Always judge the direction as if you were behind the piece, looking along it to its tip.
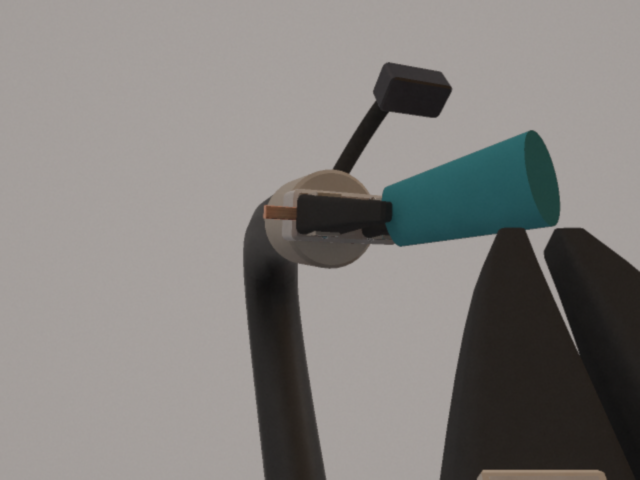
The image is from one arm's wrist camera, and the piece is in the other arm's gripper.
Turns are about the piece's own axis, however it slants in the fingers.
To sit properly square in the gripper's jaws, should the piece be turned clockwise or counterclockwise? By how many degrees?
15° counterclockwise
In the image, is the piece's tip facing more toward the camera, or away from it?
toward
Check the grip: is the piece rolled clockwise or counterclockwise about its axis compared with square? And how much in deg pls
15° clockwise
